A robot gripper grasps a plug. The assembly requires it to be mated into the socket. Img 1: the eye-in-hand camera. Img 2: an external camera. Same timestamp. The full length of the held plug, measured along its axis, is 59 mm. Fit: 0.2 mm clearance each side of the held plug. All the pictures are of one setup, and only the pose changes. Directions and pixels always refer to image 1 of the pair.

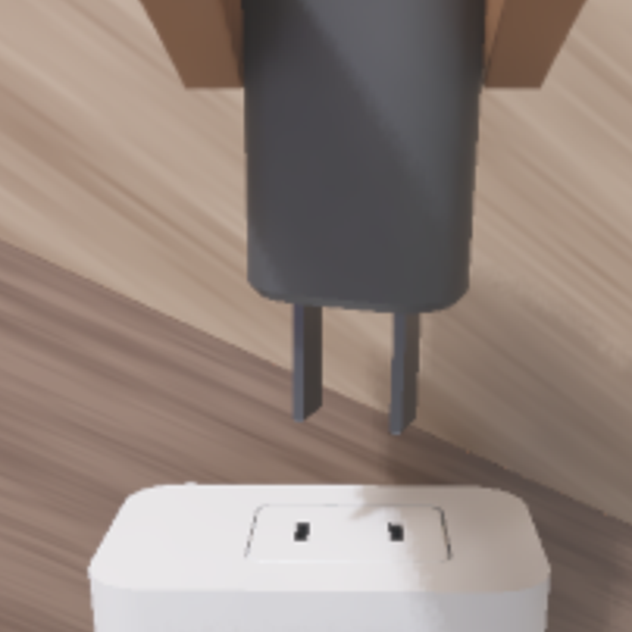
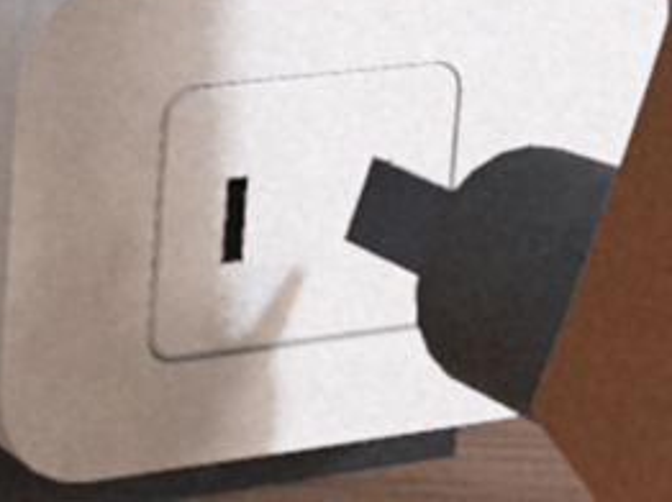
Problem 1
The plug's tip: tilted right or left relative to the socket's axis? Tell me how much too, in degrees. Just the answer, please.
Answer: left, 1°
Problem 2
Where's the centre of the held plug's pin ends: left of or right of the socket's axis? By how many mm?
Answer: right, 1 mm
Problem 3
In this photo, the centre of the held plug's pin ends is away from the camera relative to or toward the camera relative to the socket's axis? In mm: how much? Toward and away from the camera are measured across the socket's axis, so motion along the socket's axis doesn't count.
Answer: toward, 5 mm
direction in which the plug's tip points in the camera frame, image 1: [-0.02, 0.89, 0.45]

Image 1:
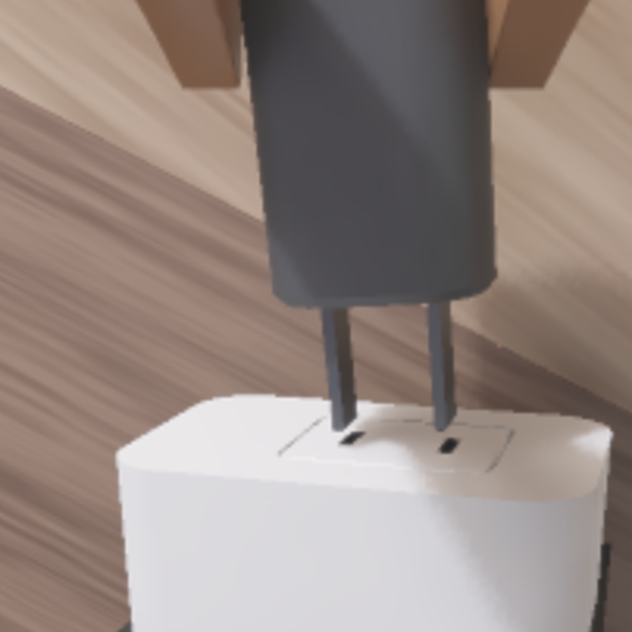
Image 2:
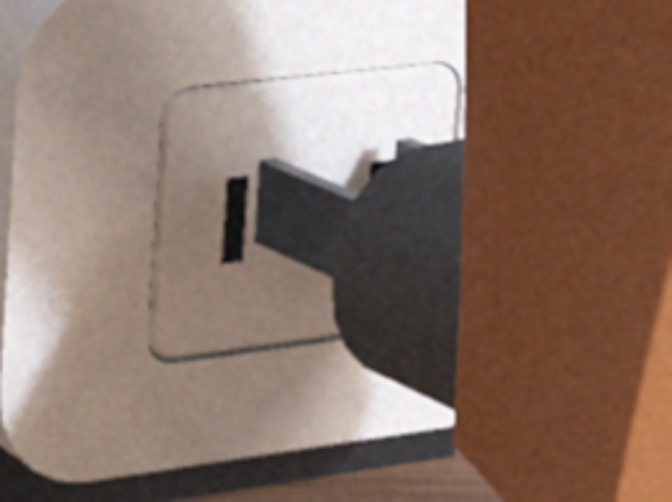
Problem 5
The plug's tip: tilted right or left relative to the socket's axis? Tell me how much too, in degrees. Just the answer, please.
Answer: right, 5°
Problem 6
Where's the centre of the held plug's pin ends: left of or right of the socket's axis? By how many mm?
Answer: left, 1 mm
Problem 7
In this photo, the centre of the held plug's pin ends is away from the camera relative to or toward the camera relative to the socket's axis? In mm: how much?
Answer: toward, 3 mm
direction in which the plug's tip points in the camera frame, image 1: [0.09, 0.92, 0.39]

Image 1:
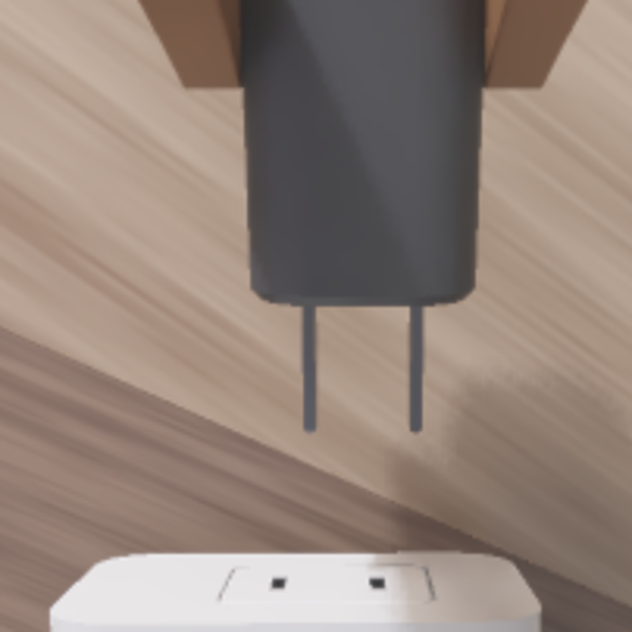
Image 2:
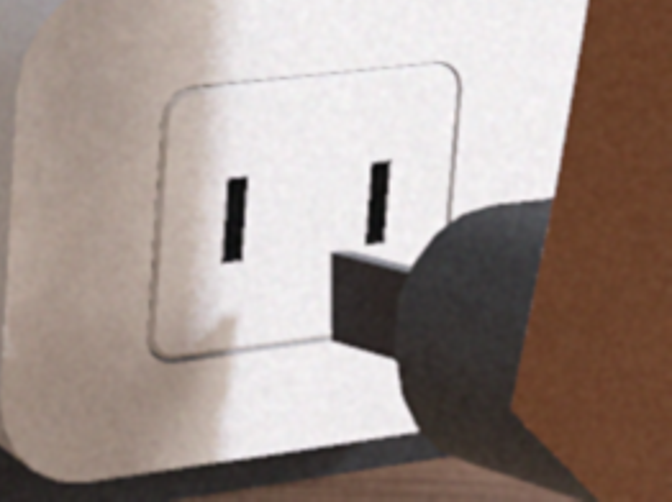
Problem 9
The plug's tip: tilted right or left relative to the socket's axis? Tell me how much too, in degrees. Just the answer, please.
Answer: 0°
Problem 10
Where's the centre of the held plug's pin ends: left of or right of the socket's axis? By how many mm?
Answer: right, 5 mm
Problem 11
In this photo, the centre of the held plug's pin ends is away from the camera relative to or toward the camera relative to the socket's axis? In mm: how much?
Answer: toward, 1 mm
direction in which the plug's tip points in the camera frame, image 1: [0.00, 0.92, 0.40]

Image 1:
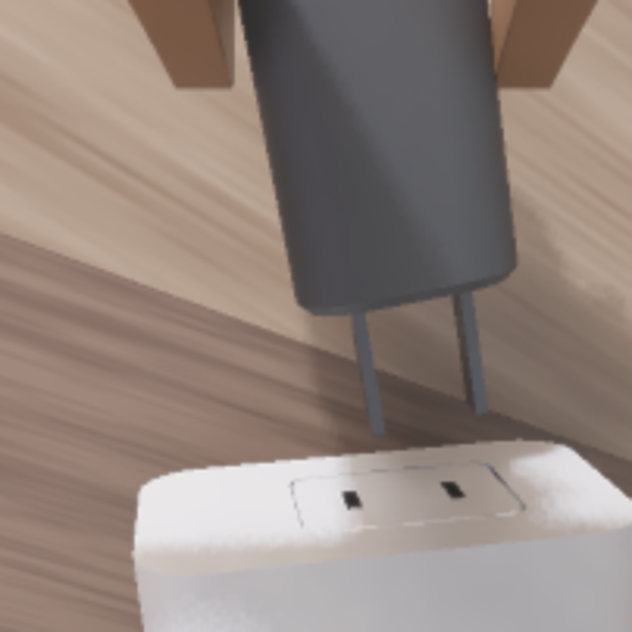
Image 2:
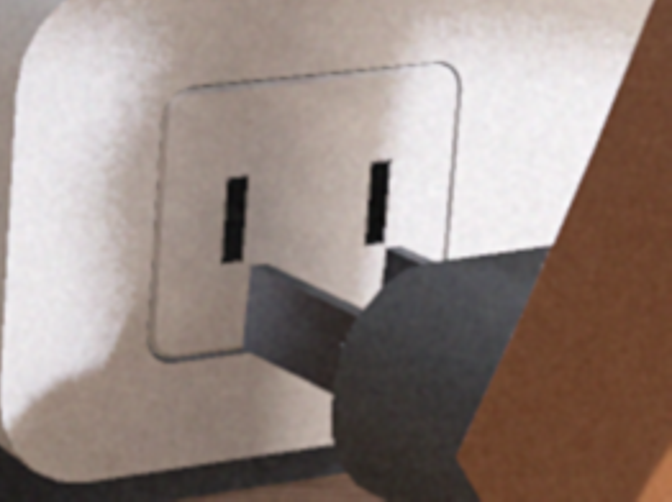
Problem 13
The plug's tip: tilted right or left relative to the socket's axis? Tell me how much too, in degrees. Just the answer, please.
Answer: right, 7°
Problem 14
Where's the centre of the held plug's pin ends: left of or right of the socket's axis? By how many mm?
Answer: right, 3 mm
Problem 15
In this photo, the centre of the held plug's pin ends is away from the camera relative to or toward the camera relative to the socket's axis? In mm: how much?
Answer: away, 4 mm
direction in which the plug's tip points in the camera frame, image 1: [0.17, 0.90, 0.41]

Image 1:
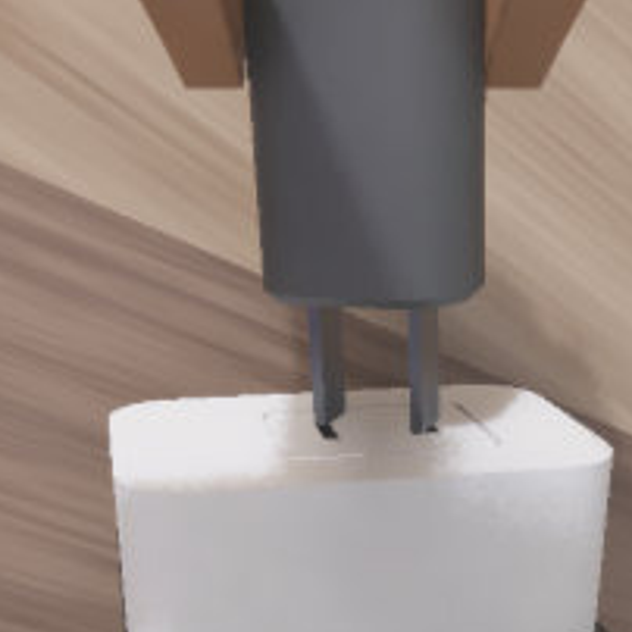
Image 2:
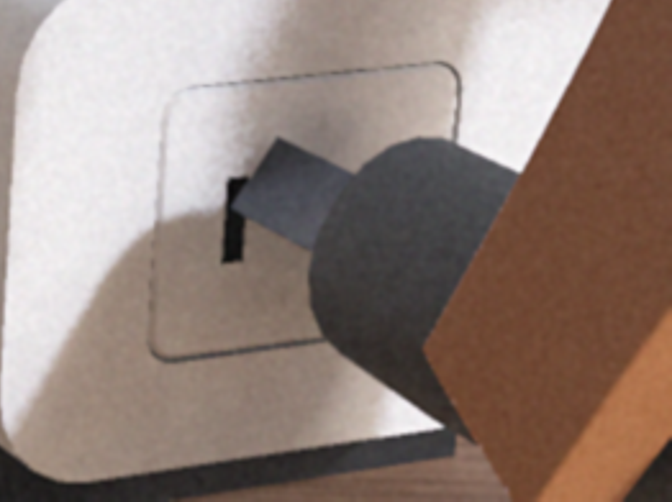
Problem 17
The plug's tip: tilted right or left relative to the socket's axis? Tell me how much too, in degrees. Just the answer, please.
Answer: right, 2°
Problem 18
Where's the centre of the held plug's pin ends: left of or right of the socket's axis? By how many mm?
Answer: 0 mm
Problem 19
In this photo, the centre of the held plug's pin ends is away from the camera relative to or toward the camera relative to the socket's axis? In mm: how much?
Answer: 0 mm
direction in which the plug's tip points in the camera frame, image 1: [0.04, 0.91, 0.42]
